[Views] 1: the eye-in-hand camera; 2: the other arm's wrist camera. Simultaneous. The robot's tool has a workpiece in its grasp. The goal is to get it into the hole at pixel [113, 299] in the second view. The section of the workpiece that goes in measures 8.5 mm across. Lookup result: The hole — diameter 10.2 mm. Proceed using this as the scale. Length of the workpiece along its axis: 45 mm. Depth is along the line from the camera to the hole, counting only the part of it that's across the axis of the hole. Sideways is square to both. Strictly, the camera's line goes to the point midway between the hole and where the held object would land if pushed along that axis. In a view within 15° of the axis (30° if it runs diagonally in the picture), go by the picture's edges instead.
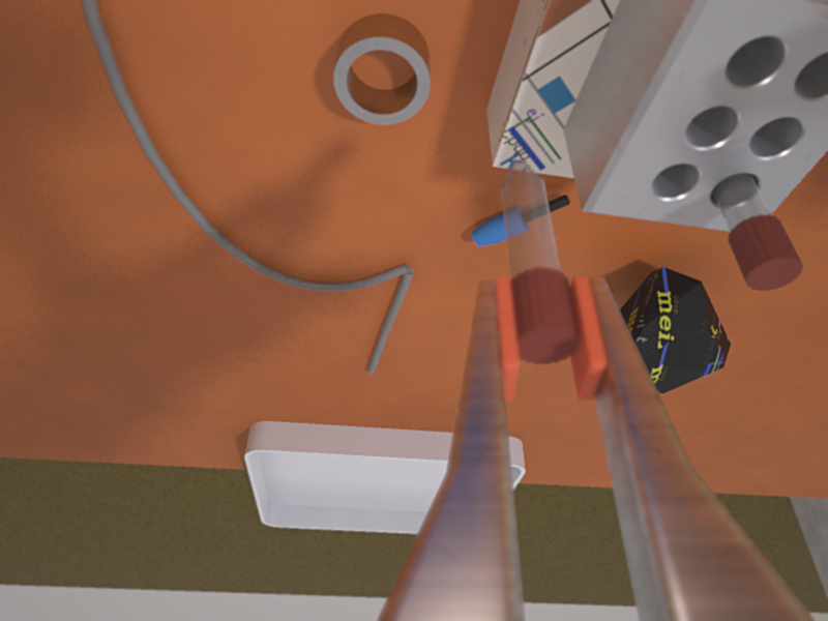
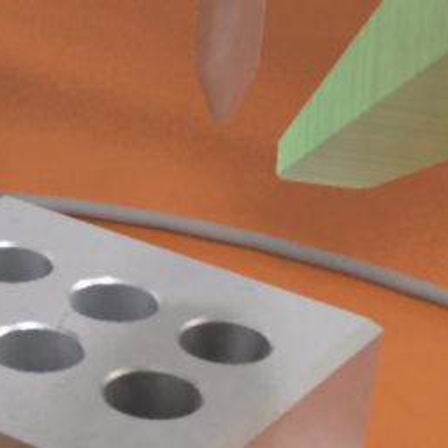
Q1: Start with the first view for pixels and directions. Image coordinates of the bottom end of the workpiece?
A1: [518, 163]

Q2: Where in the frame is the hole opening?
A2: [712, 128]

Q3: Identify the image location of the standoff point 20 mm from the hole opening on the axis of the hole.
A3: [743, 193]

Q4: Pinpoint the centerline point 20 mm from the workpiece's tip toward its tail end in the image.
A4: [529, 233]

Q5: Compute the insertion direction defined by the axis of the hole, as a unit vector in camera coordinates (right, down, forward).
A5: [0.01, -0.80, 0.61]

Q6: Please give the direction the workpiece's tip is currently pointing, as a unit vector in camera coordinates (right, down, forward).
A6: [0.01, -0.80, 0.60]

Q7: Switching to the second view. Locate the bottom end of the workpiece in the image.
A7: [220, 122]

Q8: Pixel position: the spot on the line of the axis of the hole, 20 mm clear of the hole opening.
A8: [124, 128]

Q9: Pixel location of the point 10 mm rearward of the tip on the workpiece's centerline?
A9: [227, 46]

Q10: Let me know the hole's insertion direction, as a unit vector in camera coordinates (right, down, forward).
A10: [-0.08, 0.82, 0.56]

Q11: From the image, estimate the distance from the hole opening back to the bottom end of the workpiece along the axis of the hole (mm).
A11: 7.6 mm

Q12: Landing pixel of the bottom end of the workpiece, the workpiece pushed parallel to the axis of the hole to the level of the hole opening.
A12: [214, 177]

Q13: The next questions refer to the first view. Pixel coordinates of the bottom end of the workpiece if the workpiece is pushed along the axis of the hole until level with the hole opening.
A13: [515, 140]

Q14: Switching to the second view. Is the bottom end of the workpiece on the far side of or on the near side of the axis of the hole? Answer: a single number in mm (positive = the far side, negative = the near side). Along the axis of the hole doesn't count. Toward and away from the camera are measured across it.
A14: +39.2

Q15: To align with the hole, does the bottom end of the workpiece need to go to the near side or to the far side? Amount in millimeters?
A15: near side, 39.2 mm

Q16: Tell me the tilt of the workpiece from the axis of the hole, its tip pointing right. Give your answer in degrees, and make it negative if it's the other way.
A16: 0

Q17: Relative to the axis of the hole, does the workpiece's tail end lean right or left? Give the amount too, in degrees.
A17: 0 deg

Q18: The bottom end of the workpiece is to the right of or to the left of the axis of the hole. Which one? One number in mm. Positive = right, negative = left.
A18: +11.2

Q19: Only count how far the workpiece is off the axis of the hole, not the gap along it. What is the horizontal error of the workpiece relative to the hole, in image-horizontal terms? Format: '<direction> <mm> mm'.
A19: right 11.2 mm
